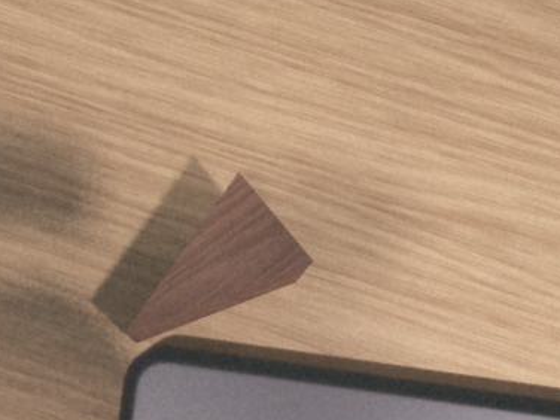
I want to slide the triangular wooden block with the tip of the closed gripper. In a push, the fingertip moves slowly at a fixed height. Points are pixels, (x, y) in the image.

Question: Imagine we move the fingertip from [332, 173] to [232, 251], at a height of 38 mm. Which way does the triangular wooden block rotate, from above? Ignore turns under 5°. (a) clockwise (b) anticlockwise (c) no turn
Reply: c
